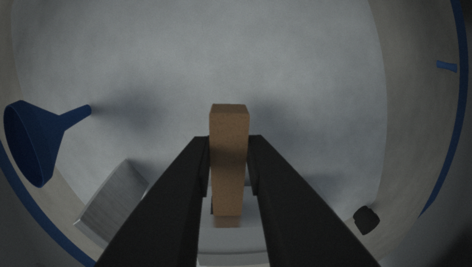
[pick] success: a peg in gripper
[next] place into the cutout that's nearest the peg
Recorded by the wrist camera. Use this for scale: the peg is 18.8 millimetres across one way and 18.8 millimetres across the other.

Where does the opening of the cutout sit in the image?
[224, 204]
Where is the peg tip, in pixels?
[227, 206]
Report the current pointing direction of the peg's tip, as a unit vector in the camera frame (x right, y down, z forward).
[-0.04, 0.91, 0.41]
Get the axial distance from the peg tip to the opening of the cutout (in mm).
0.6
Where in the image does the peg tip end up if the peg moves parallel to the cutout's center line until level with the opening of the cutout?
[227, 206]
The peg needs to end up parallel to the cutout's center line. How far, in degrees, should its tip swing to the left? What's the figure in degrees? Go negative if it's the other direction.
1
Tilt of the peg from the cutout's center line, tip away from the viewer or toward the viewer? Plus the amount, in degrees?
1° away
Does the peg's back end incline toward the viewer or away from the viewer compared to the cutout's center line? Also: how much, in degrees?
1° toward
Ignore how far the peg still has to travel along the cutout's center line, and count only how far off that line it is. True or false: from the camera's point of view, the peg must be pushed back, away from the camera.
True
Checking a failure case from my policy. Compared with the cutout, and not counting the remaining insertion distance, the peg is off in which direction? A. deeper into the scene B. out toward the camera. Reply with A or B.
B
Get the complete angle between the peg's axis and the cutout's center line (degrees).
1
